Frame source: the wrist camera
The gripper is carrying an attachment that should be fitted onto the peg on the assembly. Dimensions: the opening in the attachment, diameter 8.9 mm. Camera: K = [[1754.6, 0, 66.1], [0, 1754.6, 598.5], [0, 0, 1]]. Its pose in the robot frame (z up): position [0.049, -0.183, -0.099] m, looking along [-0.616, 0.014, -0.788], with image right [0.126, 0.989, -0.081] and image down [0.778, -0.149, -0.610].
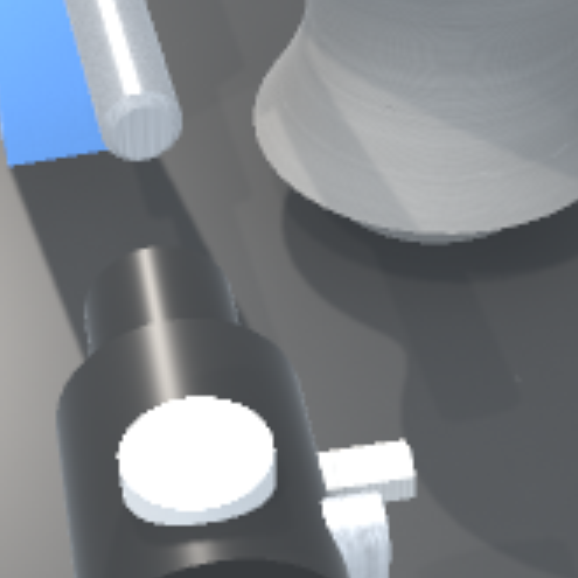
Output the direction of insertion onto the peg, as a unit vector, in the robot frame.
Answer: [-1.00, -0.03, 0.00]
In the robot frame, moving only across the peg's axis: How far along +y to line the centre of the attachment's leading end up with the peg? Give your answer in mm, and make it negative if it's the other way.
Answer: 3
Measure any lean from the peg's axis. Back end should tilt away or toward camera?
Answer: away
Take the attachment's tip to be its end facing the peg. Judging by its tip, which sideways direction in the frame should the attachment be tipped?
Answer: Left
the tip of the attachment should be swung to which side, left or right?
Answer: left
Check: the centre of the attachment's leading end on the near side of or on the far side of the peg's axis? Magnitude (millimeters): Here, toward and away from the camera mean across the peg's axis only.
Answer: 4 mm to the far side
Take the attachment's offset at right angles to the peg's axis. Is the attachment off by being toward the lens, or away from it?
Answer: Away from the lens, 4 mm.
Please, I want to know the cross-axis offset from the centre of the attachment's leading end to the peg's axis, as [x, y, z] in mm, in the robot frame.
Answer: [-0.1, 2.5, 4.3]
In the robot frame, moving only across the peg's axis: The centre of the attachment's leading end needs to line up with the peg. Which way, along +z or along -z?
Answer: +z
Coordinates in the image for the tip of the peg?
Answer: (143, 132)
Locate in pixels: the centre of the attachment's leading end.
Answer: (157, 303)
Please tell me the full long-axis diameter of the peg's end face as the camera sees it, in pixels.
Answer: 63
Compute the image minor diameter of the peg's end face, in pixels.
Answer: 50
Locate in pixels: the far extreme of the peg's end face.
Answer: (150, 156)
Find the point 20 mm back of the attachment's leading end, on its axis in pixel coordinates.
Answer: (185, 453)
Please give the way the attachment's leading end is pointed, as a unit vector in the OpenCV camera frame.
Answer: [-0.09, -0.76, 0.65]
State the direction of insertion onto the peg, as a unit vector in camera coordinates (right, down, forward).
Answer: [-0.15, -0.77, 0.61]
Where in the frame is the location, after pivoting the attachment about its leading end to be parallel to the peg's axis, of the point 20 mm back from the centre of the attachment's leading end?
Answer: (200, 457)
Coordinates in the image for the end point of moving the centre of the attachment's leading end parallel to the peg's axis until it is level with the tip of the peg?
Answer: (120, 172)
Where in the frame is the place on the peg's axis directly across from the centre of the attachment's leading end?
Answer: (182, 264)
